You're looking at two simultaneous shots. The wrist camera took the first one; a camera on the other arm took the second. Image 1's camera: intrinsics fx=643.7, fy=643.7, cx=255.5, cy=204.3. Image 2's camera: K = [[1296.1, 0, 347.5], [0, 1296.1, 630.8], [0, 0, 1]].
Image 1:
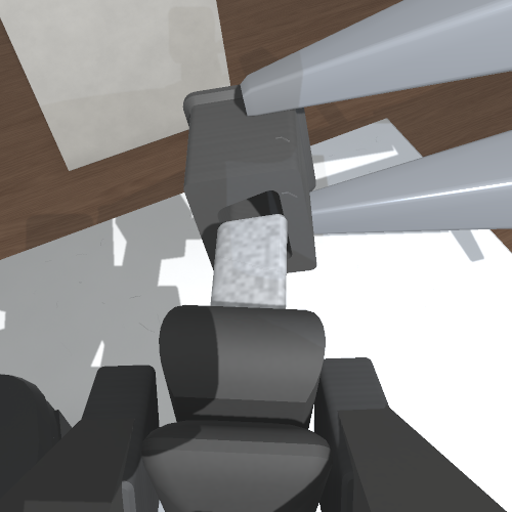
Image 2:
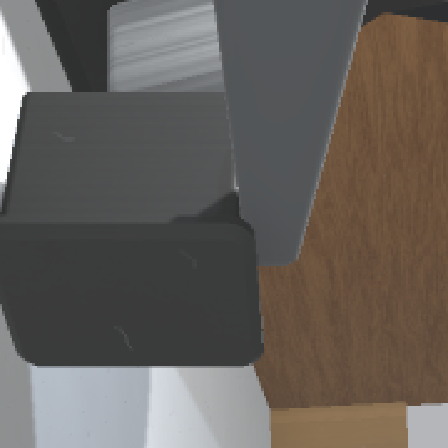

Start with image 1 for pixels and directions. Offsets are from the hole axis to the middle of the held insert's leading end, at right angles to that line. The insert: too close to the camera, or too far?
Too close
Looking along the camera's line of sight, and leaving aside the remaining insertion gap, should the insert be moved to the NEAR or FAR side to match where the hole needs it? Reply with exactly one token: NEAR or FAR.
FAR
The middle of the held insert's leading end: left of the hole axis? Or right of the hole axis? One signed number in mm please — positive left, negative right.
0
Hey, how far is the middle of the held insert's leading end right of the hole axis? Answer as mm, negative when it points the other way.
0
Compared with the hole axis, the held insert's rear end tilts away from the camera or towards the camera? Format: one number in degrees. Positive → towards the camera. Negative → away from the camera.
-6.4
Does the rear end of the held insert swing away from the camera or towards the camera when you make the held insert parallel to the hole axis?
towards
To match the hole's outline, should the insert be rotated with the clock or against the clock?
against
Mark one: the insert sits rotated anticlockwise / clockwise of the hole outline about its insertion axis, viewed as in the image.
clockwise
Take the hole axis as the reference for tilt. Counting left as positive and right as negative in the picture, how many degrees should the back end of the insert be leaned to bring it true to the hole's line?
-3.2°
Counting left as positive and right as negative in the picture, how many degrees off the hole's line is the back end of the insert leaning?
3.2°
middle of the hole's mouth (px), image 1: (254, 230)
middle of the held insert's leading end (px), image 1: (252, 244)
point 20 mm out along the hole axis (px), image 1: (256, 328)
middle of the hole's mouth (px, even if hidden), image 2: (145, 160)
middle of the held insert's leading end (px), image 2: (188, 116)
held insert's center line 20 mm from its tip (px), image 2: (183, 25)
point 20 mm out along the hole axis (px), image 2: (157, 53)
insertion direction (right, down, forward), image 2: [0.00, 0.87, -0.50]
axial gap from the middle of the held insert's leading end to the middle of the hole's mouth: 7 mm
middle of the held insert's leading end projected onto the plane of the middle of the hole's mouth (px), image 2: (184, 157)
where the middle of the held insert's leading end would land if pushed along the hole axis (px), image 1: (251, 211)
